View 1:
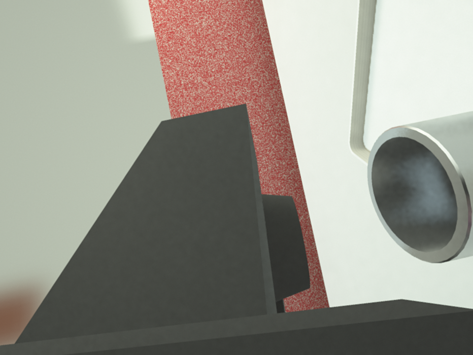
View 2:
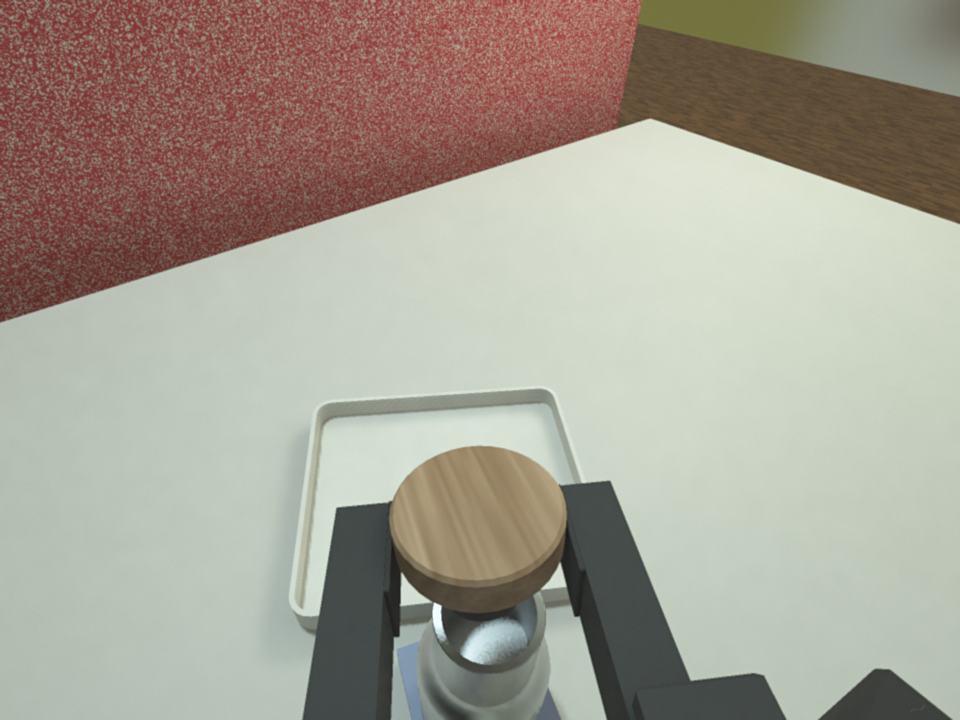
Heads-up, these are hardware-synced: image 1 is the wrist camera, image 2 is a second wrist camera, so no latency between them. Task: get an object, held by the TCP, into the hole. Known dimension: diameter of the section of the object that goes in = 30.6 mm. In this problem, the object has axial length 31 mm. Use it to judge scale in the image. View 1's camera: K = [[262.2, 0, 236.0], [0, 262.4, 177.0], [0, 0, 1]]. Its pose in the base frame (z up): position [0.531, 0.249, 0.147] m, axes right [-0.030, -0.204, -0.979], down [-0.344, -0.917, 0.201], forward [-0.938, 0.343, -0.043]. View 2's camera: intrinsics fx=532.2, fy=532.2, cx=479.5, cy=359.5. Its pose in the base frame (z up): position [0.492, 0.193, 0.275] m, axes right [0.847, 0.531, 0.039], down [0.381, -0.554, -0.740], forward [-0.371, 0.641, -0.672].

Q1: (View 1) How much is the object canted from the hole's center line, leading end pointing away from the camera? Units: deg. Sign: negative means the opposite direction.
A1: -8
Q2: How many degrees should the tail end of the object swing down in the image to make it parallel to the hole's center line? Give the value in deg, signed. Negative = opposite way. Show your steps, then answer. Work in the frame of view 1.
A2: Leading end at [299, 240]
10 mm back along its center line: [261, 245]
If it were straight, that would be at [262, 248]
The difference has a component of 2.5 px up in the image
At about 3.96 px/mm, that's 2.5 / 3.96 = 0.6 mm
Its tail end leans asin(0.6 / 10) = 3° that way, so its leading end points down in the image
Answer: 3
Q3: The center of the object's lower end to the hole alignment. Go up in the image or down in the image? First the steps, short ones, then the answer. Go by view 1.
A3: Leading end at [299, 240], hole at [405, 193]
Gap along the axis ≈ 31.3 mm
Pushed straight in, it lands at [413, 215]
Its miss has a component of 22.9 px down in the image
Scale that way ≈ 3.87 px/mm
Offset = 22.9 / 3.87 = 5.9 mm
Answer: Up
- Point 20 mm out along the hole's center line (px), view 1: [334, 209]
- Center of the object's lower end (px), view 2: [481, 580]
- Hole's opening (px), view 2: [489, 611]
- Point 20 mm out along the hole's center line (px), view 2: [492, 583]
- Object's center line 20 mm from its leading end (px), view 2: [479, 534]
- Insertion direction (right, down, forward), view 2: [-0.04, 0.74, 0.67]
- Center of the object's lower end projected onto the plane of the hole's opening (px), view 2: [477, 626]
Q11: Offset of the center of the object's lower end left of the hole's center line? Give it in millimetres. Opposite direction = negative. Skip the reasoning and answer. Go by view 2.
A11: 3.1
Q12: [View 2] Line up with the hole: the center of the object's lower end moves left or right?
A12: Right
